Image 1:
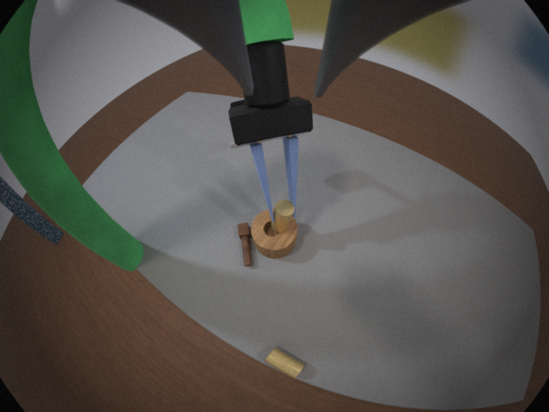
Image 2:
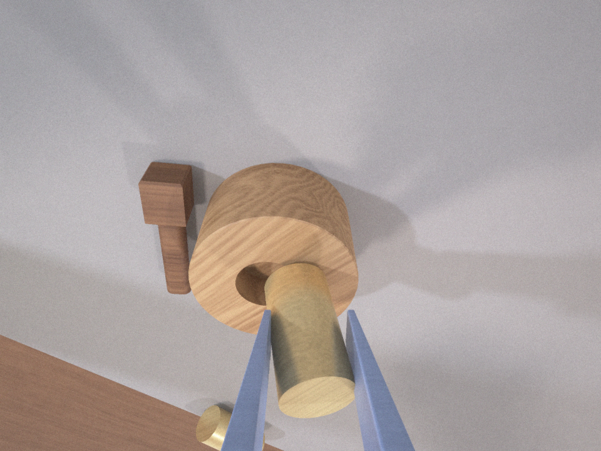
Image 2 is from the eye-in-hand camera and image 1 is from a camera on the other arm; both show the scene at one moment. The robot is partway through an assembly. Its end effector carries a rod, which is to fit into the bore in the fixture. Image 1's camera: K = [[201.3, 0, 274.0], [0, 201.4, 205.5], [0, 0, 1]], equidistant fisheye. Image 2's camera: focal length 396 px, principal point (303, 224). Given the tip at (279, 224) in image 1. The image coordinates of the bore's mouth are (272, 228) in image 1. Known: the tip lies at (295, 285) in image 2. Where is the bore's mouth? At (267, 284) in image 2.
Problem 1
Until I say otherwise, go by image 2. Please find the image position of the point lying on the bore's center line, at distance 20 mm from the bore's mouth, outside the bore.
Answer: (263, 321)

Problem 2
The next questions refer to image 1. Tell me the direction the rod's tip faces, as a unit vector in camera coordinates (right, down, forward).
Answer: [-0.12, 0.55, 0.83]

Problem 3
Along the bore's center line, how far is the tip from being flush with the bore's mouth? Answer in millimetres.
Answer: 2 mm

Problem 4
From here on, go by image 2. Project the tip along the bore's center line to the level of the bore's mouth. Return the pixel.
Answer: (295, 281)

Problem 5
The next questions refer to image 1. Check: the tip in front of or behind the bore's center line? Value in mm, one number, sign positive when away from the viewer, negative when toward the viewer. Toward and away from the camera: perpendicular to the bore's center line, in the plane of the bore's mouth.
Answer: 5

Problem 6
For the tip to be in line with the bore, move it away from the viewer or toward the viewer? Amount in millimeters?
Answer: 5 mm toward

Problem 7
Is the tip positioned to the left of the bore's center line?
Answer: no

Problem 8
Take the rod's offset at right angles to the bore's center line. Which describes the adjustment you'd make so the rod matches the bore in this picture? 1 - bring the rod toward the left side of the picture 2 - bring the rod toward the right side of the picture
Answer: 1

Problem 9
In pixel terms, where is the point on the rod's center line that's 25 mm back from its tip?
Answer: (282, 217)

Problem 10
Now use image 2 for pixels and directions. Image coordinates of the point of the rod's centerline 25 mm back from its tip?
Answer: (305, 334)

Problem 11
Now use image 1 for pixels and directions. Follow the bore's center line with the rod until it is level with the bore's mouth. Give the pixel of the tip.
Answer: (279, 225)

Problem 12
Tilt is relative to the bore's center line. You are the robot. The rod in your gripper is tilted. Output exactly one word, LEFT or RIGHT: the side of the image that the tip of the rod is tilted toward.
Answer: LEFT

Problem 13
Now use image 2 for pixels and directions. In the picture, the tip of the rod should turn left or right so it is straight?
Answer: right

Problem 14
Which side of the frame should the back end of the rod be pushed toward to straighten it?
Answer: Left

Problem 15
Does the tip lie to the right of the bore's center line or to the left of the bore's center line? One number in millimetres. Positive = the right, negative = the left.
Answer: 13

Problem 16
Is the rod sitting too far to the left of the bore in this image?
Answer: No
